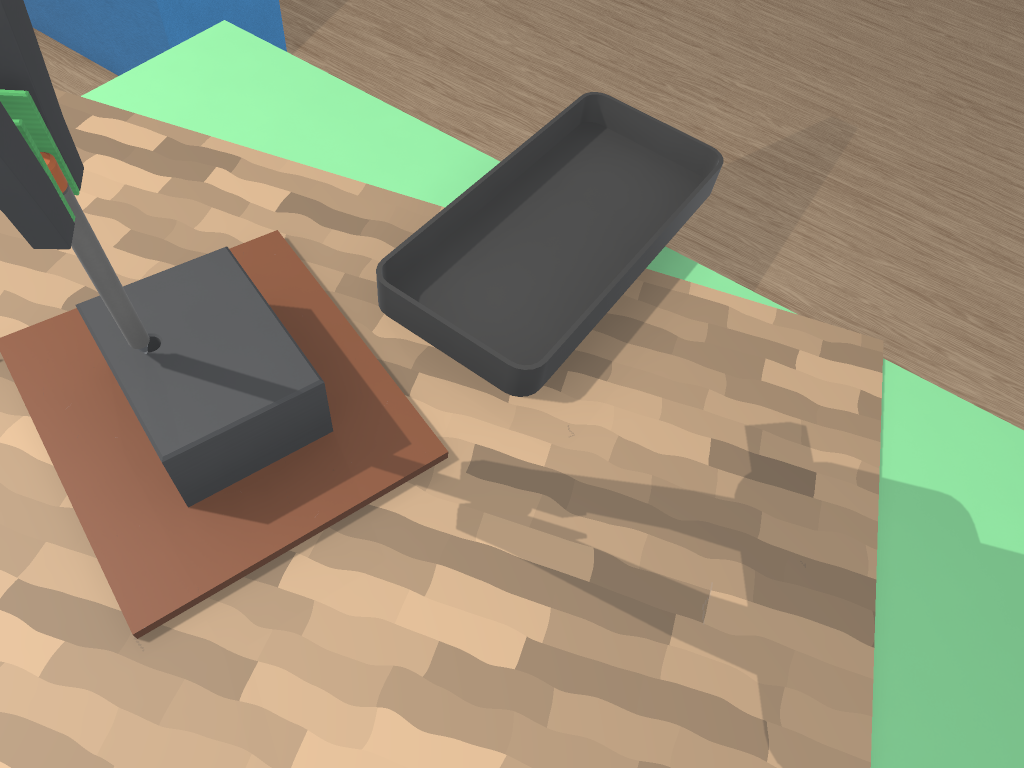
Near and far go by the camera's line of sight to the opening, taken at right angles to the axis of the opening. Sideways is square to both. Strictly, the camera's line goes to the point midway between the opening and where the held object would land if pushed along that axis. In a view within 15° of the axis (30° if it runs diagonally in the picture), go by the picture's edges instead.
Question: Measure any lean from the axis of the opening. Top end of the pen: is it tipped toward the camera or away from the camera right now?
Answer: toward

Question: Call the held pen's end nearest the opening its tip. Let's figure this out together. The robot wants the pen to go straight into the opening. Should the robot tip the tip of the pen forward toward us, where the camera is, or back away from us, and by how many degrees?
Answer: Forward toward us, 10.1 degrees.

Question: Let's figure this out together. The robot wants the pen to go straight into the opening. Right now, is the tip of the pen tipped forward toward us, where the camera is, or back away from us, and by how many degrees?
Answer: Back away from us, 10.1 degrees.

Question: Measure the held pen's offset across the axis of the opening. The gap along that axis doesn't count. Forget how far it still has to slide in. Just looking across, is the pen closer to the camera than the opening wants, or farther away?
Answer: closer

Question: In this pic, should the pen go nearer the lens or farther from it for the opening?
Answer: Farther

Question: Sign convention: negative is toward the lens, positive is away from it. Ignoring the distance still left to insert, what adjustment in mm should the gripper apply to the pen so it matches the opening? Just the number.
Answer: 4

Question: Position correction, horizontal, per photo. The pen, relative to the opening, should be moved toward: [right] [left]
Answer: Right

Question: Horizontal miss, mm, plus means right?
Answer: -3 mm

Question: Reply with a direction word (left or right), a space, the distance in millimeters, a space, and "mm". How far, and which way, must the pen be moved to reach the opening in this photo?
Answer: right 3 mm
